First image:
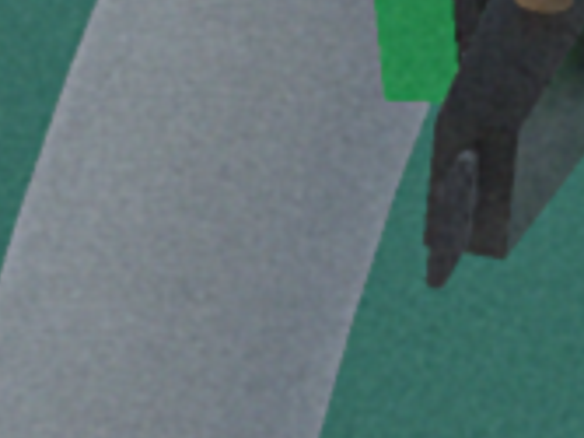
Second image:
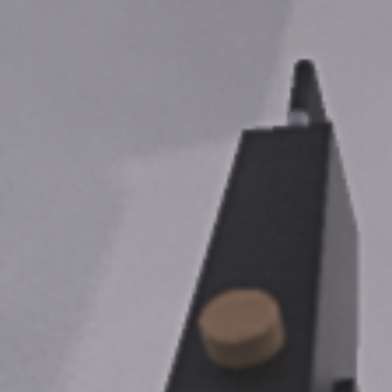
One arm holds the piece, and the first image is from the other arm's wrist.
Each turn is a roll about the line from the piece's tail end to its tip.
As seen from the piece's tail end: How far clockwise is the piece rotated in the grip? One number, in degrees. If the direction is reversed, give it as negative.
-9

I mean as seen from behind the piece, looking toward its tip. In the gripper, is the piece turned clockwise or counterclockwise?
Counterclockwise

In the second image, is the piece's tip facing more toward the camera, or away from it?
Away

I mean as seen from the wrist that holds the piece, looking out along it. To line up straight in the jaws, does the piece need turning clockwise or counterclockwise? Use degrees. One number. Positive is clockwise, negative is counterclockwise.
9
